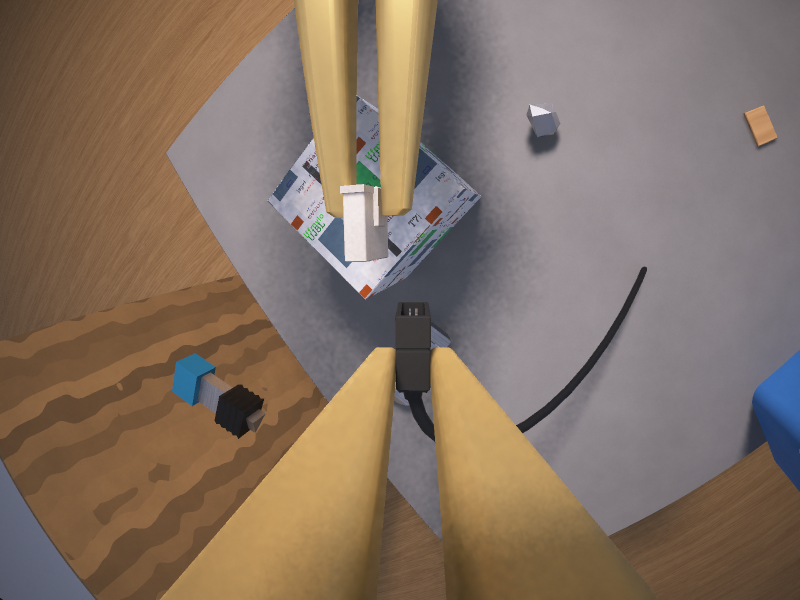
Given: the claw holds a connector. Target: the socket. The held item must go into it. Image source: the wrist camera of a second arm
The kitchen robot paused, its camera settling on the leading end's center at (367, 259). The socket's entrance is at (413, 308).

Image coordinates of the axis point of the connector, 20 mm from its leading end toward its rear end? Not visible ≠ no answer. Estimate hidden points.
(366, 191)

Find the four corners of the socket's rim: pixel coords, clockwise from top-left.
(402, 302), (424, 302), (425, 315), (400, 315)

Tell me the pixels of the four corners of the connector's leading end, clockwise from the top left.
(344, 262), (369, 257), (389, 257), (366, 262)

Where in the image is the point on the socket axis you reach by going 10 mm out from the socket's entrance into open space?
(413, 276)

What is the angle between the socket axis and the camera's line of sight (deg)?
78°

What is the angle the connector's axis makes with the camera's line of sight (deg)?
87°

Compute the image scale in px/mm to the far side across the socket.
0.7

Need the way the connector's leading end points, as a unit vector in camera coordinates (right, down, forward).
[0.02, 0.99, 0.16]

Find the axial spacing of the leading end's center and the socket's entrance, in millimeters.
16 mm

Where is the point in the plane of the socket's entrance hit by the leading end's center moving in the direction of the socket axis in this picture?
(368, 313)

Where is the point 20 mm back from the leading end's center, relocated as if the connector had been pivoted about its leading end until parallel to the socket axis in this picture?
(367, 191)

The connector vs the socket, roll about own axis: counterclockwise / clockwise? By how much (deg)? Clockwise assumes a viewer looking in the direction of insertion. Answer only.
Clockwise, 16°

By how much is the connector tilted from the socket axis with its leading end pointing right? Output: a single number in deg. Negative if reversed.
1

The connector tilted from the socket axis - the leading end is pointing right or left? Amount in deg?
Right, 1°

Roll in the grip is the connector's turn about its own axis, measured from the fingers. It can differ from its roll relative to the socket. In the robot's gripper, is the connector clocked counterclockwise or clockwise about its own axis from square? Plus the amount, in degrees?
Clockwise, 7°

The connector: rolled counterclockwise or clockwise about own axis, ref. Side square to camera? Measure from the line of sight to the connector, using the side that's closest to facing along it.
Clockwise

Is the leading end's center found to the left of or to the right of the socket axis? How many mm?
Left, 14 mm

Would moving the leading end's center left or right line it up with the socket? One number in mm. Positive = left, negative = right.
-14

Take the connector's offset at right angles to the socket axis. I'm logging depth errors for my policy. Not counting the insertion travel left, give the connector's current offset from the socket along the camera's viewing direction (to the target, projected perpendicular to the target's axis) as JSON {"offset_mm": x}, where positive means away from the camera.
{"offset_mm": -6}

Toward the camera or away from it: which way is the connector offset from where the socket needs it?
Toward
